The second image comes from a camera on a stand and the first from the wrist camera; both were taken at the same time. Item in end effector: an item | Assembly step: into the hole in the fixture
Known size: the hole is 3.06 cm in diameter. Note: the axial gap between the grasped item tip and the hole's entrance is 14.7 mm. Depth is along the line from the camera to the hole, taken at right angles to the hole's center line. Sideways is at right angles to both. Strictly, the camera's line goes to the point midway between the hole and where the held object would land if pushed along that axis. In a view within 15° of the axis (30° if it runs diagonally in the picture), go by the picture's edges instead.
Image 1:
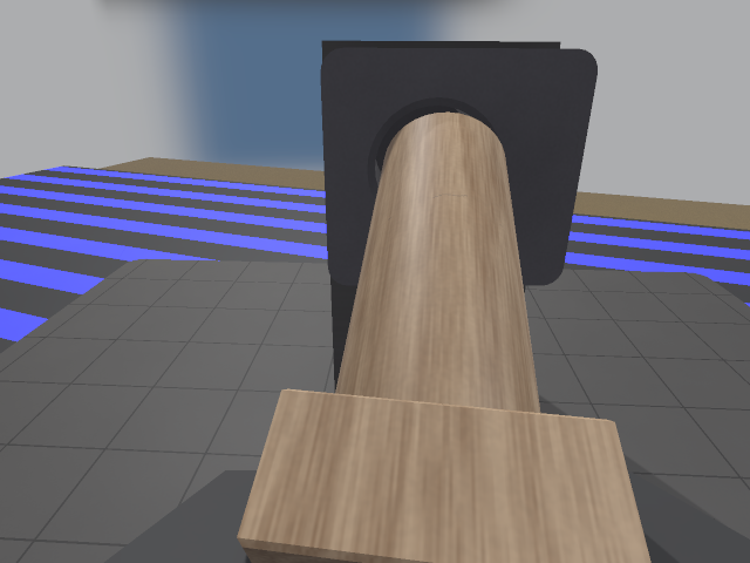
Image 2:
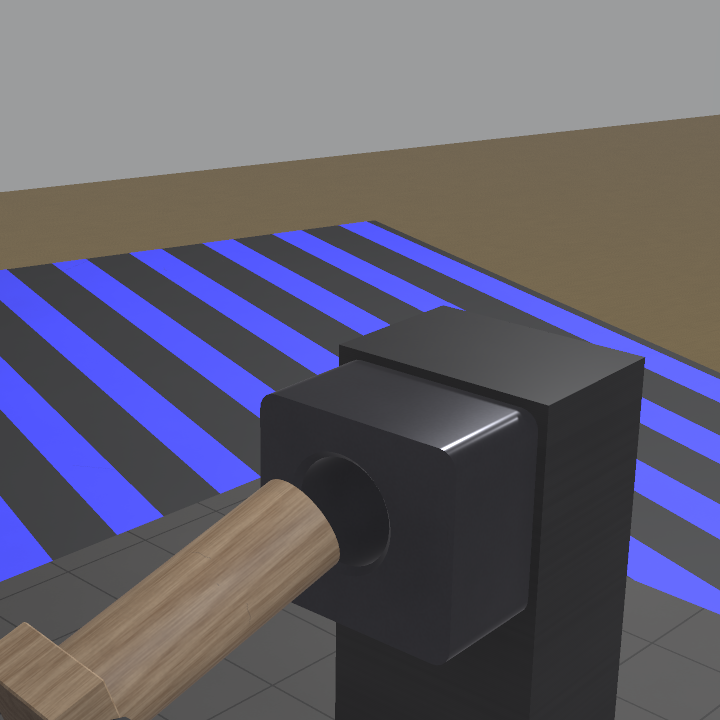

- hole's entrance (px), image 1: (435,169)
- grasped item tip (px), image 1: (443,170)
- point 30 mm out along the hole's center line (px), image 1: (453,200)
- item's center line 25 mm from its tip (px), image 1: (440,240)
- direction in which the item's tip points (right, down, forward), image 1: [0.12, -0.69, 0.71]
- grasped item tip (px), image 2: (302,523)
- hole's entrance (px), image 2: (339,514)
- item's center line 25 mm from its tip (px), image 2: (229,581)
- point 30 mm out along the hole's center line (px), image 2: (260,553)
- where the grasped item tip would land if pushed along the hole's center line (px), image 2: (339,504)
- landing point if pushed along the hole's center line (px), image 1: (435,158)
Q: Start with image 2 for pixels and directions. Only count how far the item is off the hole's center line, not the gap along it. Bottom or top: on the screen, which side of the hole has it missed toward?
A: top
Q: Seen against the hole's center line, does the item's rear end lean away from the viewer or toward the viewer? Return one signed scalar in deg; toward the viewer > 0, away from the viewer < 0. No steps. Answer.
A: -18
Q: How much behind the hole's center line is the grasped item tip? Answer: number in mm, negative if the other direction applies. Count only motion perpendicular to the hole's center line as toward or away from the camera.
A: -1.7
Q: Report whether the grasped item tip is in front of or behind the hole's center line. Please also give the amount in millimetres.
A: 1.7 mm in front
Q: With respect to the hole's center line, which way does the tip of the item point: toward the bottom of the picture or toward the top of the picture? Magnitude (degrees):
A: 11° up
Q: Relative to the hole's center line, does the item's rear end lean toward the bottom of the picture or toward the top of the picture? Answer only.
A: down
